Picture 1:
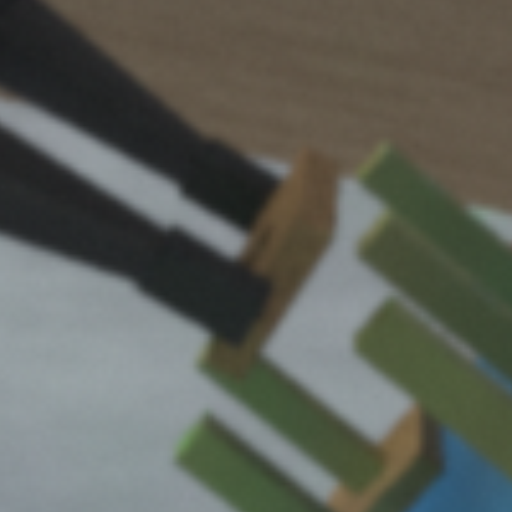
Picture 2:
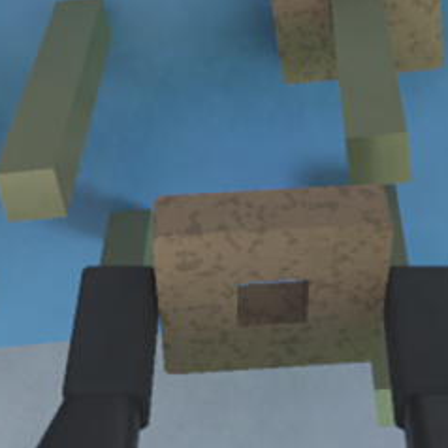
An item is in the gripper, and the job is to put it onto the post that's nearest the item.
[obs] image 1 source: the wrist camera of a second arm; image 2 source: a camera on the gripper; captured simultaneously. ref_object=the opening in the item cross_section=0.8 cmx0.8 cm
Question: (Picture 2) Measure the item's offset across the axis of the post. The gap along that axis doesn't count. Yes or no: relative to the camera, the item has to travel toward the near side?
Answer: Yes
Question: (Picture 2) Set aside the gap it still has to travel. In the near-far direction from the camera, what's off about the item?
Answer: It's too far from the camera.
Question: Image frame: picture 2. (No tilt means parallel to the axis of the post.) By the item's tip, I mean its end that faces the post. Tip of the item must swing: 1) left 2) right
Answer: 2
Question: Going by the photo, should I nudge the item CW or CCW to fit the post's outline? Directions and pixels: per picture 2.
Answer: Nudge it 7° CCW.
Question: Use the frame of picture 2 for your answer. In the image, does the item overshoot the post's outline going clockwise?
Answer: Yes.
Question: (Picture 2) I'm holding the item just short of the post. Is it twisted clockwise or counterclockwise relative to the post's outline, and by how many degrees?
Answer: Clockwise, 7 degrees.
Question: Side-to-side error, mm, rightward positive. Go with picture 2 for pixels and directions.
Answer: -13.9 mm
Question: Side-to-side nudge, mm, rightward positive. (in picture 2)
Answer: 13.9 mm
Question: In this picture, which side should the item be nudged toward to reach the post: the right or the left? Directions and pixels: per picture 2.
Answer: It should be nudged toward the right.
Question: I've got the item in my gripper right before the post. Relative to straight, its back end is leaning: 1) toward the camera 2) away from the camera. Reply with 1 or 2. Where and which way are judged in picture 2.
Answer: 2
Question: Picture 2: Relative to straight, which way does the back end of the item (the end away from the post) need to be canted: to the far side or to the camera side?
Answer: Camera side
